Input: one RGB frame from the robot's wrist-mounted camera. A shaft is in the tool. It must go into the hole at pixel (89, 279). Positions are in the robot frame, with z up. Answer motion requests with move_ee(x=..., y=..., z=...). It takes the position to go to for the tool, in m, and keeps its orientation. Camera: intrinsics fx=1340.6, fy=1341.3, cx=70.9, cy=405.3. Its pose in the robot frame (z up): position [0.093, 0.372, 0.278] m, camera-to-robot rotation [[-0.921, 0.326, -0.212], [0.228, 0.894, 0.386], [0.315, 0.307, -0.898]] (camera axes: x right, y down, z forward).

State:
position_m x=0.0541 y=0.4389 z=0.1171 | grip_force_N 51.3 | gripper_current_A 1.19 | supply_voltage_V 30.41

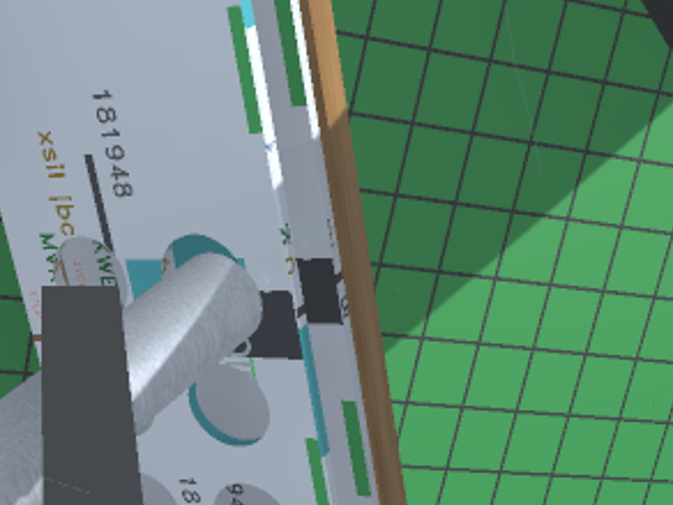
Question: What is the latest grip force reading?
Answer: 51.3 N
